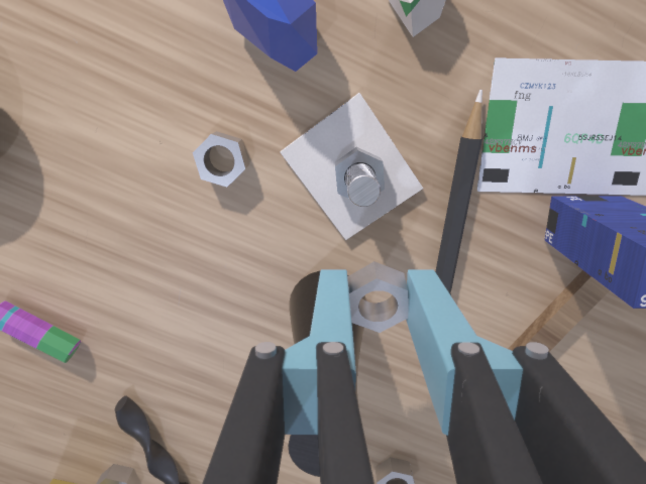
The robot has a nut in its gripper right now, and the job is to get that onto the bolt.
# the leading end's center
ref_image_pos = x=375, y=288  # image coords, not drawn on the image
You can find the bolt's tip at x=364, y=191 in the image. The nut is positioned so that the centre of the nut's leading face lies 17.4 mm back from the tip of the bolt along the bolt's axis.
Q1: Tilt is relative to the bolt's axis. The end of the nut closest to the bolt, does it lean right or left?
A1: It leans right.

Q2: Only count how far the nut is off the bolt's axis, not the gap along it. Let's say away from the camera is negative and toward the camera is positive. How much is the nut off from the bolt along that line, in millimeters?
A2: -30 mm

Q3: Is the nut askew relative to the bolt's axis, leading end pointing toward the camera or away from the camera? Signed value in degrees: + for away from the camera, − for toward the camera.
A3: -10

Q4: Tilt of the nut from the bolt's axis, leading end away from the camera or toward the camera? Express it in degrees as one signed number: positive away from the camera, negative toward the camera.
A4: -10

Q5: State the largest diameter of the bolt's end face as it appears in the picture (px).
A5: 33 px

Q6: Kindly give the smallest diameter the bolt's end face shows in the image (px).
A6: 31 px

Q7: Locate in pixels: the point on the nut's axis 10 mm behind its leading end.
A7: x=378, y=306

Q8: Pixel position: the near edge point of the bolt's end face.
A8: x=360, y=176

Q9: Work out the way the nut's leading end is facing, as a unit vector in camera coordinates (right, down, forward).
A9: [0.02, -0.50, 0.86]

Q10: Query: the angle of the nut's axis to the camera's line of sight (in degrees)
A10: 36°

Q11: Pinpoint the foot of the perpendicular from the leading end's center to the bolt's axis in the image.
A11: x=368, y=204

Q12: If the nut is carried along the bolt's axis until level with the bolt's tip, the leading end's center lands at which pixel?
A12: x=371, y=268

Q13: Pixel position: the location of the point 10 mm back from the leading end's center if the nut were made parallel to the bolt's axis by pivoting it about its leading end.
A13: x=378, y=301

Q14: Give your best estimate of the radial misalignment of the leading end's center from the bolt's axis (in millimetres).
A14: 30 mm
